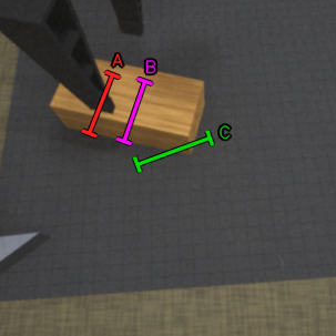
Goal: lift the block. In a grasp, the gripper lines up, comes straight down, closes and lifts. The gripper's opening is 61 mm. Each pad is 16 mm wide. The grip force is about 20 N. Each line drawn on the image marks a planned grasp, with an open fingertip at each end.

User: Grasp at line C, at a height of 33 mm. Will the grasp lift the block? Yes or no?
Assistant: No
